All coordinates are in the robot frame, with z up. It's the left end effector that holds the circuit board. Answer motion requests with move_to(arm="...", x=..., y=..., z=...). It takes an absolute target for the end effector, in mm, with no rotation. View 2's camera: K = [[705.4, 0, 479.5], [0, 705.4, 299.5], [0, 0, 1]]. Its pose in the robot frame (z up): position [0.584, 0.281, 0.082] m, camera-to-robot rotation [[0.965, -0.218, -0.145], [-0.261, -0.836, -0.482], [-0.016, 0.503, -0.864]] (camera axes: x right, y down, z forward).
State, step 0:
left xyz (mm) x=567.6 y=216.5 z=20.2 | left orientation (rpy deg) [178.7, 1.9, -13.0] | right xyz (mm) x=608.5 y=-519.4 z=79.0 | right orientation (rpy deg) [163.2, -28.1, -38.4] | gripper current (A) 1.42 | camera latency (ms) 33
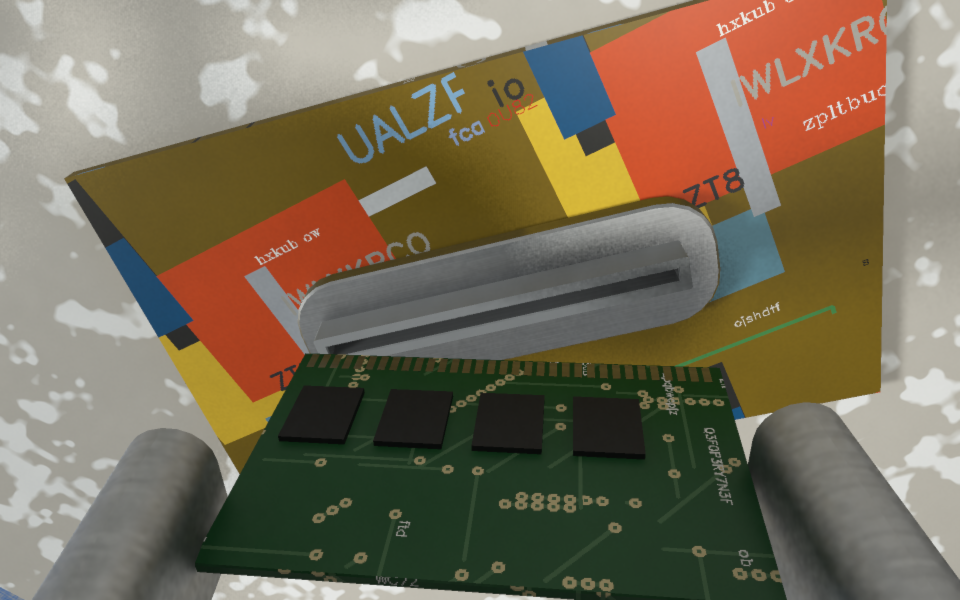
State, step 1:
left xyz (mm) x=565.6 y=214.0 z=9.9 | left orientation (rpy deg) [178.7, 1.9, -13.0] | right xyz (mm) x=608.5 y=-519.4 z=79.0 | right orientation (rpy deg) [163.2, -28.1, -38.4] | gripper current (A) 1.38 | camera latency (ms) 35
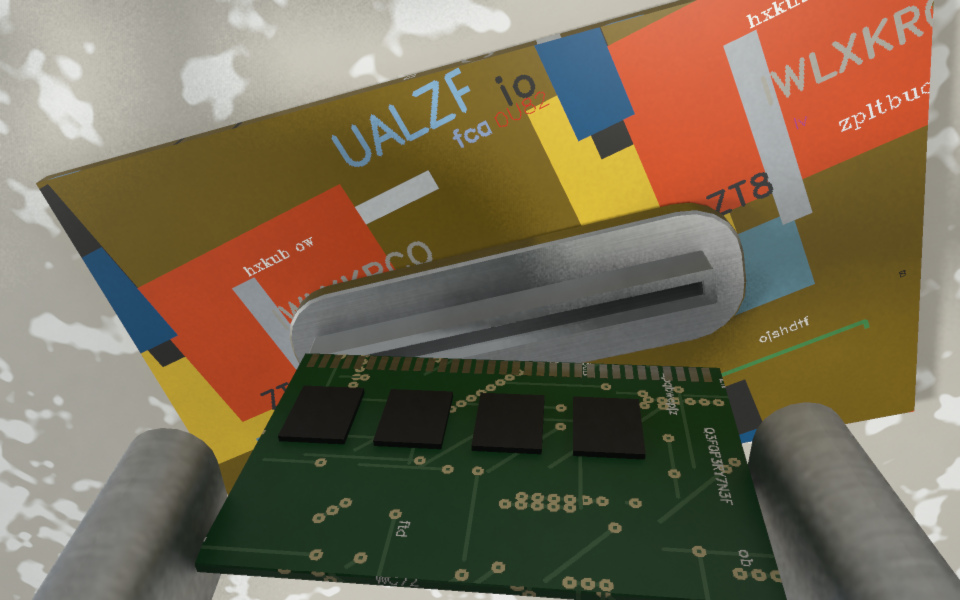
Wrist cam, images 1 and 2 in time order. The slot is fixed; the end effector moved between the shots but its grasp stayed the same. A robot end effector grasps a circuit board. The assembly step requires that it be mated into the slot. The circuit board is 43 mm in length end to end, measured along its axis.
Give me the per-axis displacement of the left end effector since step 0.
x=-2.0 y=-2.5 z=-10.3
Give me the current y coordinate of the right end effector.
-519.4 mm
